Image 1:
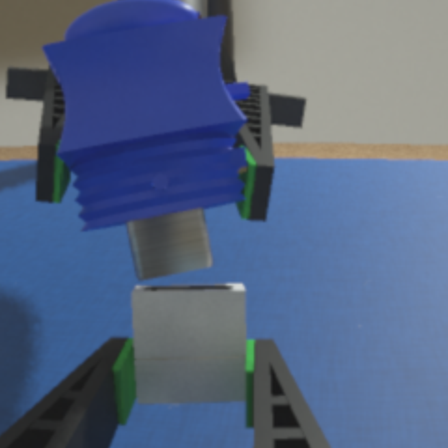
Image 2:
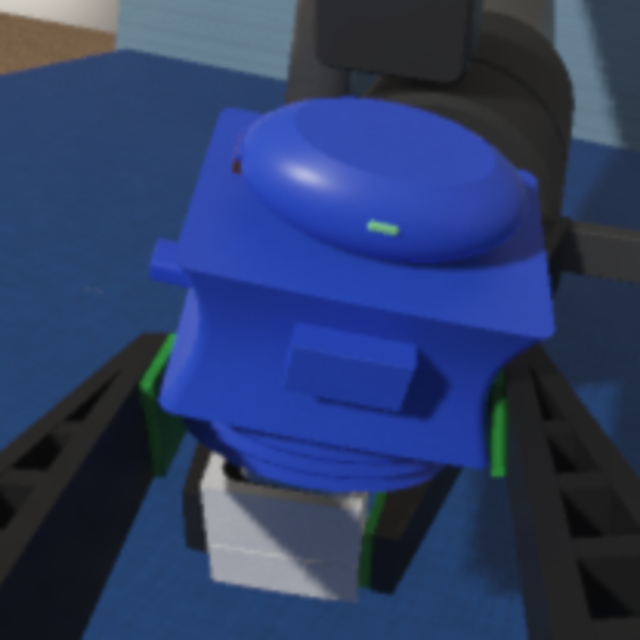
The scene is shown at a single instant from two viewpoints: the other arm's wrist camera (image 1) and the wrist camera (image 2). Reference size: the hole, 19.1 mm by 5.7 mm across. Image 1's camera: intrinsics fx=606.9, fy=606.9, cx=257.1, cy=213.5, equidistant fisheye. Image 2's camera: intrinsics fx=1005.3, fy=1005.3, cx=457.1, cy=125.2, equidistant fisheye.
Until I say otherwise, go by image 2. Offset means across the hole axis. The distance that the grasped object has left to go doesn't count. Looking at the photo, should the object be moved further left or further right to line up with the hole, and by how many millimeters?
Further left, 2.0 mm

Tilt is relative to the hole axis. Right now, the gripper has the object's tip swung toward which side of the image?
Left

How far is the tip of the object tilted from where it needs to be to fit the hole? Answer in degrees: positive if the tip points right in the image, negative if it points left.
-9°

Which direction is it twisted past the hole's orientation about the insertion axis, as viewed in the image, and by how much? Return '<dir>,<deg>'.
counterclockwise,5

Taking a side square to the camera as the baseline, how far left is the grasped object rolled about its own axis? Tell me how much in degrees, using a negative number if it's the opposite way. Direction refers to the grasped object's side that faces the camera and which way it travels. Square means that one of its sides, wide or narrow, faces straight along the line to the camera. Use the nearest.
-7

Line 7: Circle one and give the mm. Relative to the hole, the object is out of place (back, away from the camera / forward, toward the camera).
Forward, toward the camera, 3.5 mm
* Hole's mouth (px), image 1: (188, 288)
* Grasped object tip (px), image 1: (176, 273)
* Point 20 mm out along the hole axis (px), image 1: (186, 192)
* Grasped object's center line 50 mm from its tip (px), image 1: (134, 49)
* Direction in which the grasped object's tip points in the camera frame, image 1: [0.20, 0.98, -0.02]
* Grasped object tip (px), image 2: (300, 480)
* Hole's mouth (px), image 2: (286, 474)
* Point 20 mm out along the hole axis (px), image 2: (284, 375)
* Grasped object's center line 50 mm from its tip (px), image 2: (375, 213)
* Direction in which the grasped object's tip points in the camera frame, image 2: [-0.26, 0.80, 0.53]
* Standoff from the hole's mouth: 2.7 mm
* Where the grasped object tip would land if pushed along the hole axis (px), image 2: (300, 493)
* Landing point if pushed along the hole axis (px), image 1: (176, 286)
